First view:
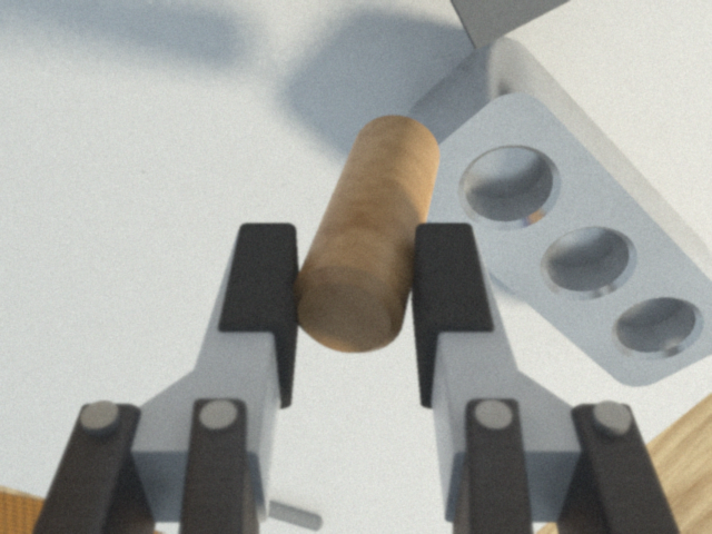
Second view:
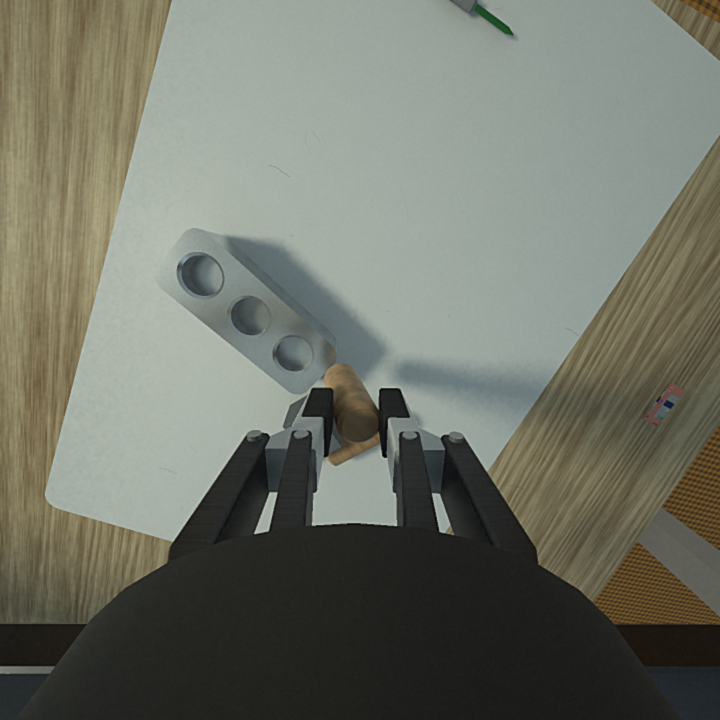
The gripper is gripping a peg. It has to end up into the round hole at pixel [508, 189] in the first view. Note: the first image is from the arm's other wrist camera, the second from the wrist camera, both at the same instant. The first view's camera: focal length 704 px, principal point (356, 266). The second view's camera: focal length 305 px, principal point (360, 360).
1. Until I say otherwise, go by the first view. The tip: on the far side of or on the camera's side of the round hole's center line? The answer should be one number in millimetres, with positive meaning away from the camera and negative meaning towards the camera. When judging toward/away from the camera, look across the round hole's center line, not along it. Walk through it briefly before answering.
The first view: tip at (397, 150), round hole at (508, 189)
The second view: tip at (340, 378), round hole at (293, 355)
Let g be the gap along the axis, d the offset away from the first view's camera, and s the offset to the right in the first view
s ≈ -25.2 mm
In the first view it looks -14.1 mm out along the axis: 0.55 g + 0.83 d + 0.11 s = -14.1
In the second view it looks 0.3 mm out along the axis: 0.31 g - 0.76 d + 0.57 s = 0.3
Solving: g = 5.3 mm, d = -17.1 mm
So: -17.1
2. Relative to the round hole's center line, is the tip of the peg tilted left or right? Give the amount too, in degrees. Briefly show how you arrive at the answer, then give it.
Tip at (397, 150)
50 mm back along its center line: (353, 289)
If it were straight, that would be at (393, 294)
The difference has a component of 39.1 px left
At about 5.66 px/mm, that's 39.1 / 5.66 = 6.9 mm
Its back end leans asin(6.9 / 50) = 8° that way, so its tip points right
So: 8 deg right
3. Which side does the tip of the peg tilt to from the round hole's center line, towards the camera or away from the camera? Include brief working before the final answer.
Tip at (397, 150)
50 mm back along its center line: (353, 289)
If it were straight, that would be at (393, 294)
The difference has a component of 5.8 px towards the camera
At about 4.36 px/mm, that's 5.8 / 4.36 = 1.3 mm
Its back end leans asin(1.3 / 50) = 1° that way, so its tip points away from the camera
So: away
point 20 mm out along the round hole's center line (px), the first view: (518, 238)
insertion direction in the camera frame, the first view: [0.06, -0.63, 0.77]
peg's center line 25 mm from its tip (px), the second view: (347, 394)
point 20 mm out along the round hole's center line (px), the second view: (288, 365)
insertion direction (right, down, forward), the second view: [-0.07, -0.29, 0.95]
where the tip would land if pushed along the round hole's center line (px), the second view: (340, 375)
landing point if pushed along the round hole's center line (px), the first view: (397, 139)
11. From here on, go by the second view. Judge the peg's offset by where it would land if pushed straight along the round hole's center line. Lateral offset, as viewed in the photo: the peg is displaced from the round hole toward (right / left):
Right
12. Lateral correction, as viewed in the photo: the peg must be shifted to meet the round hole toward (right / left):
Left
